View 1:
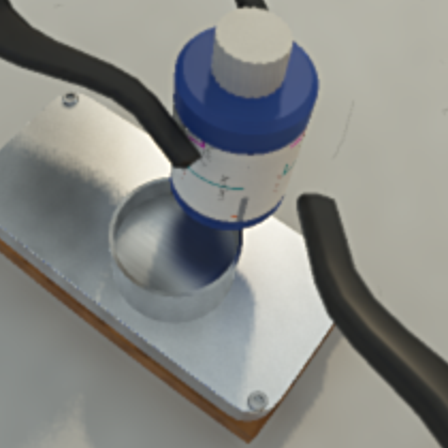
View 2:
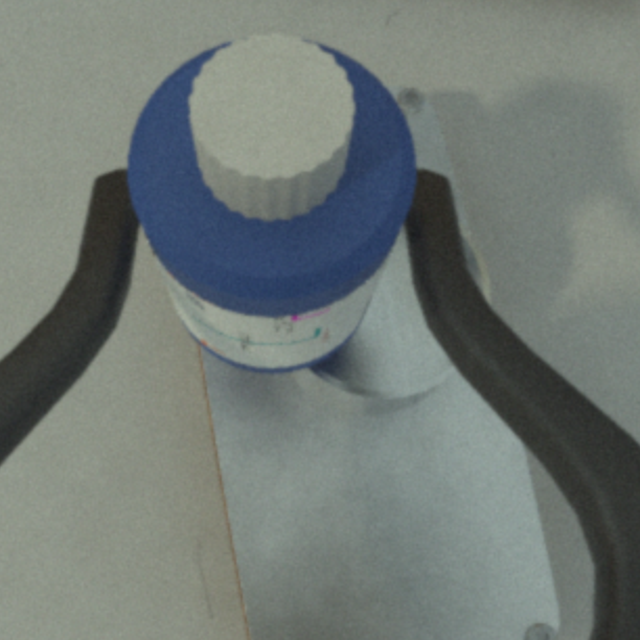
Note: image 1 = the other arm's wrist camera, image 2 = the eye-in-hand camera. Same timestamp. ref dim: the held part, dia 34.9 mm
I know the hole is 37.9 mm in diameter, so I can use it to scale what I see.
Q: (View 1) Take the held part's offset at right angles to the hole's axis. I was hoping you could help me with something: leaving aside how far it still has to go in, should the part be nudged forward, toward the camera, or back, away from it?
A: forward

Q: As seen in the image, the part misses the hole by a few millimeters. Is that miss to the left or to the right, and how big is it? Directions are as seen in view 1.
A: To the right, 13.1 mm

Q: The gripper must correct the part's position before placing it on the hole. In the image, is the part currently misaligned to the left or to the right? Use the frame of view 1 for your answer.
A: To the right

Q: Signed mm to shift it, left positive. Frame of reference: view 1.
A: 13.1 mm
